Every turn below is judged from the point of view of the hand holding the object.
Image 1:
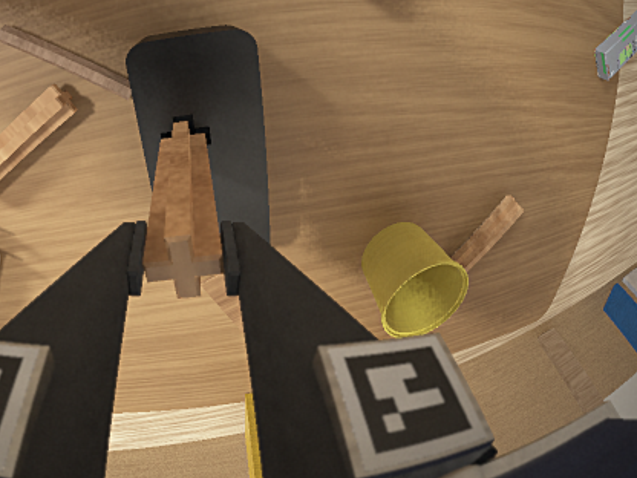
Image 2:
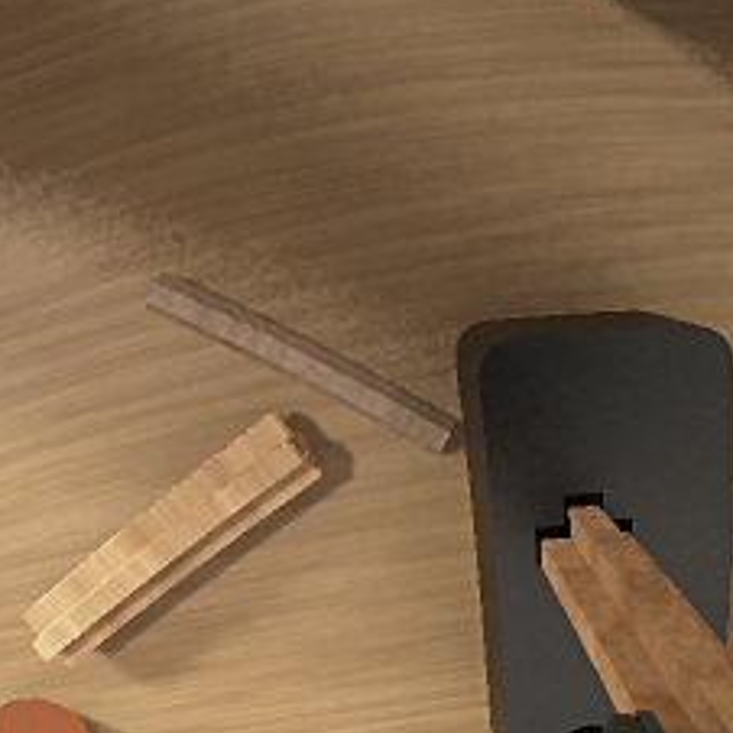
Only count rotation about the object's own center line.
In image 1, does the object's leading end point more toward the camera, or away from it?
Away

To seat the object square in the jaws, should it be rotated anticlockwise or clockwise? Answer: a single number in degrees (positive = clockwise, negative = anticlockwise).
9

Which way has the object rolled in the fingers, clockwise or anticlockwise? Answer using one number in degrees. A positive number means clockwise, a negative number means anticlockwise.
-9

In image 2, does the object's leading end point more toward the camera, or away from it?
Away
